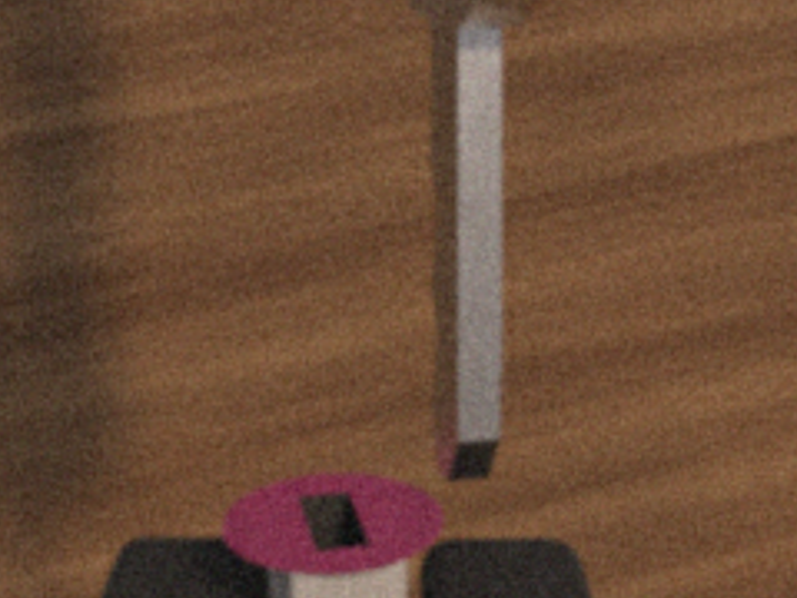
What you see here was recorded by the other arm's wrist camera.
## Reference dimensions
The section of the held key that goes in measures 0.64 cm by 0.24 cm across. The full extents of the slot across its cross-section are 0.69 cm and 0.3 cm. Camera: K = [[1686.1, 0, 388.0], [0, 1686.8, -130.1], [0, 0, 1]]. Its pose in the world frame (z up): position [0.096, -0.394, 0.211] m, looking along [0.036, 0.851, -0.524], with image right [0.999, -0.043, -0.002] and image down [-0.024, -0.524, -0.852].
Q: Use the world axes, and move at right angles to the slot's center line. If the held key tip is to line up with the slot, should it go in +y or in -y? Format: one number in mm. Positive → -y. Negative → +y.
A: -0.2
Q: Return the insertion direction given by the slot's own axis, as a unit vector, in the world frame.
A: [0.00, -0.46, -0.89]
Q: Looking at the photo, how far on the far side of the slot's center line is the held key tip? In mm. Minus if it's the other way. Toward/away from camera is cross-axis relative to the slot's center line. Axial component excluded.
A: 0.0
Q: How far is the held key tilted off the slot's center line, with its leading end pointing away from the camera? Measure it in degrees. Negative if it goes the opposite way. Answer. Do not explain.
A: -2.0
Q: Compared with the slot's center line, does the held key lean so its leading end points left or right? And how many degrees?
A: left, 1.2°
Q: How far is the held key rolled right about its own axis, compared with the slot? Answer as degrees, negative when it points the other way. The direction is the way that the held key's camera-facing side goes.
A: 1.8
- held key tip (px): [463, 473]
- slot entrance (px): [333, 521]
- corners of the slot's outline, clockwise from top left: [297, 497], [348, 491], [371, 546], [316, 552]
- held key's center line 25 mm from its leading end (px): [463, 24]
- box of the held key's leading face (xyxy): [437, 465, 488, 481]
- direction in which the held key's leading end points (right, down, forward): [0.00, 1.00, 0.03]
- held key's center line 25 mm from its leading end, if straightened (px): [454, 27]
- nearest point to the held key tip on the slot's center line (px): [332, 476]
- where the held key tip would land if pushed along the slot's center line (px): [463, 517]
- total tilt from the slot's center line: 2.3°
